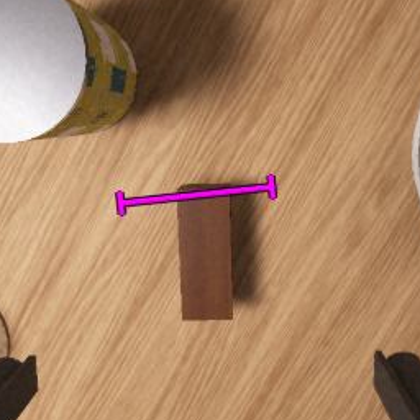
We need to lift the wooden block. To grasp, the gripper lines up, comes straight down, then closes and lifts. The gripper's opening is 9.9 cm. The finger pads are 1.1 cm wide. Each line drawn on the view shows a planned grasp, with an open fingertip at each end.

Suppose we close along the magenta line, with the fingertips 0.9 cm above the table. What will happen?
It's held firmly, and lifts cleanly.
